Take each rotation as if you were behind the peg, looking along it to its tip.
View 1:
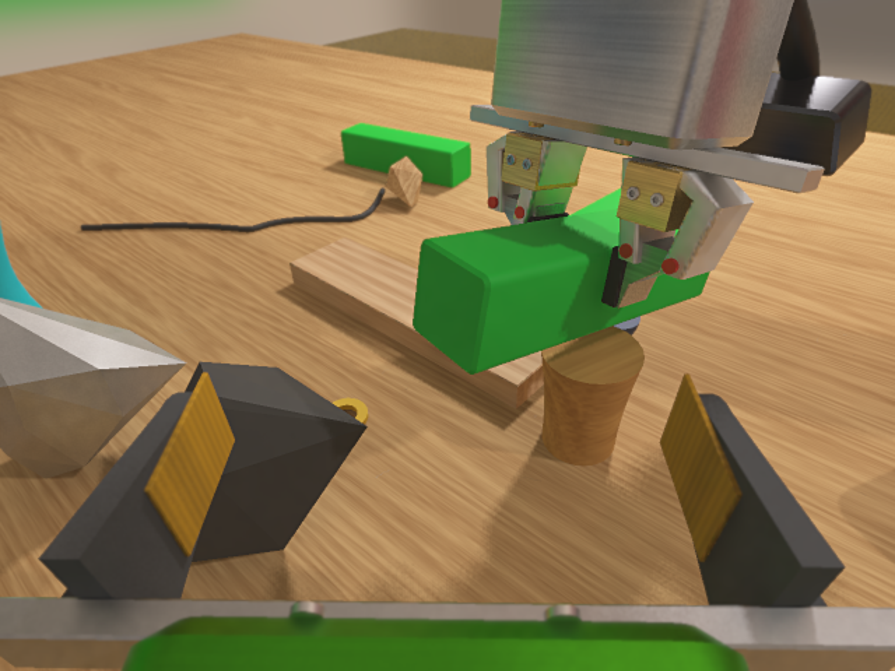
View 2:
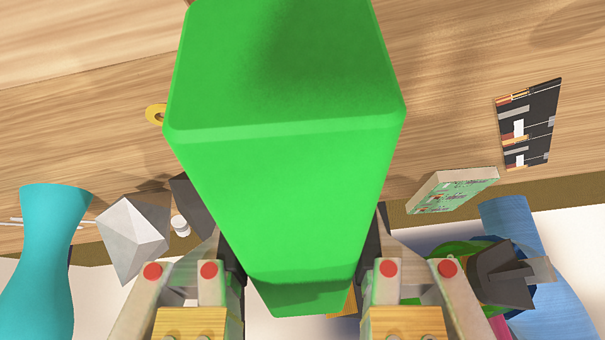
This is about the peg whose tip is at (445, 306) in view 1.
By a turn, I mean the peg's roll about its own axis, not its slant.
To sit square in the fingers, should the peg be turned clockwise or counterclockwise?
clockwise
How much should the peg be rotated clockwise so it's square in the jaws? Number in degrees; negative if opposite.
4
